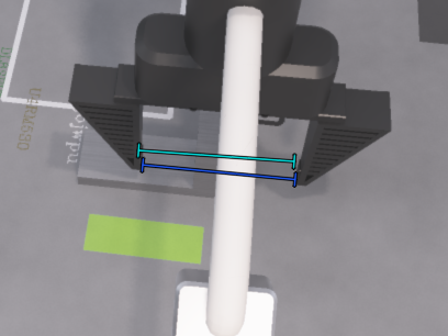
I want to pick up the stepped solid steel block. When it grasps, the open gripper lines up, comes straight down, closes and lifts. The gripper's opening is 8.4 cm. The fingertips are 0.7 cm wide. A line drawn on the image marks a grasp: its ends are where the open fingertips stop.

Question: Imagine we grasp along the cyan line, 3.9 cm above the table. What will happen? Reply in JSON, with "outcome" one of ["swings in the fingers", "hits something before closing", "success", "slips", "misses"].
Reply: {"outcome": "success"}
